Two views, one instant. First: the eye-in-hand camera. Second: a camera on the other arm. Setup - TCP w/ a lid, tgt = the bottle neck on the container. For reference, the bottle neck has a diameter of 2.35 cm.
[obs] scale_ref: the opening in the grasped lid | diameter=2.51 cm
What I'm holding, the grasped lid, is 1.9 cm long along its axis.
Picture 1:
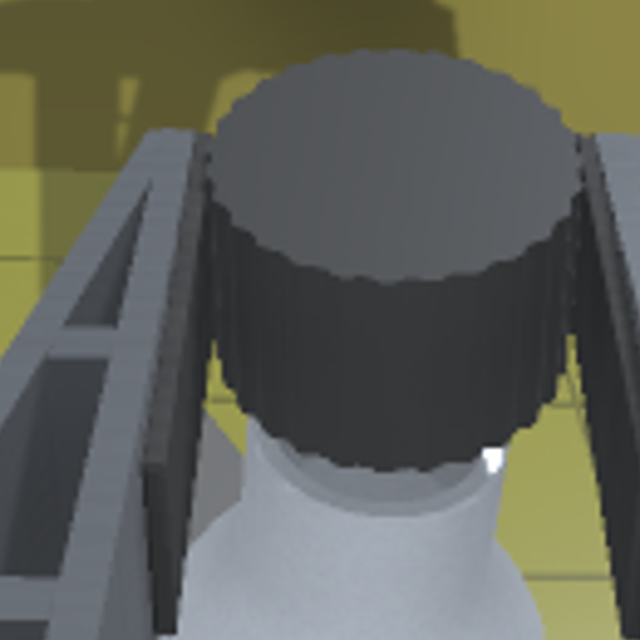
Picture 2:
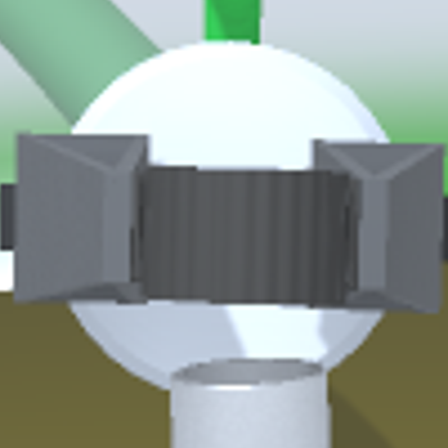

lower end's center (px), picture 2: [243, 299]
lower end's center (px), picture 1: [390, 332]
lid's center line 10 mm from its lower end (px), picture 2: [245, 231]
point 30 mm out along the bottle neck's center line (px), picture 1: [413, 133]
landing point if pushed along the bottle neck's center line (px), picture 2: [247, 369]
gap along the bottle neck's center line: 10.6 mm
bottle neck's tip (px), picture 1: [378, 421]
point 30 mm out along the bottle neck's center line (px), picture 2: [236, 169]
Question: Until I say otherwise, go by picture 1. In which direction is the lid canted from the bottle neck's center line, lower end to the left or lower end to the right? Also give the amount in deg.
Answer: right, 4.4°
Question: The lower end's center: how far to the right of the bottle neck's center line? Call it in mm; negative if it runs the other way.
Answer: +0.1
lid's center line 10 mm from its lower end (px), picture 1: [392, 242]
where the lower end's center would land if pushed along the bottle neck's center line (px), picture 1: [379, 429]
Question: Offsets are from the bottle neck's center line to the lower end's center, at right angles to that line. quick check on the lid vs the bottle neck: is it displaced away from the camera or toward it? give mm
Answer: toward the camera, 1.0 mm
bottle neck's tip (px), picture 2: [247, 370]
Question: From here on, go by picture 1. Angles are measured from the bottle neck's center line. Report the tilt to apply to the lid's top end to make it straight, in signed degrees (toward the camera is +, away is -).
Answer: -5.3°
